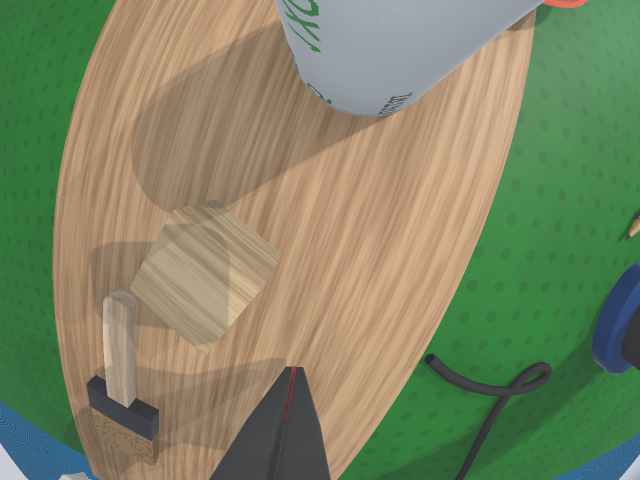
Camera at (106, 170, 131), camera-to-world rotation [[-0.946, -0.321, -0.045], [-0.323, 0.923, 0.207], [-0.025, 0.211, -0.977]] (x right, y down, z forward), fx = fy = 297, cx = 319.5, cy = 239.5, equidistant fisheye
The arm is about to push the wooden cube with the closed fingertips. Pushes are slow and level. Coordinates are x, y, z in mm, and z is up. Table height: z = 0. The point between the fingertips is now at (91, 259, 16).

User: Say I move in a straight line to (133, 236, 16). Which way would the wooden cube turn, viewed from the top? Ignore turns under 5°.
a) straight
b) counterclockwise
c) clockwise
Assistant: c

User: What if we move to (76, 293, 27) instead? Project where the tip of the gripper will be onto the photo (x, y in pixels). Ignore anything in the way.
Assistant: (302, 436)

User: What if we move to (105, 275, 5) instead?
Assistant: (264, 372)
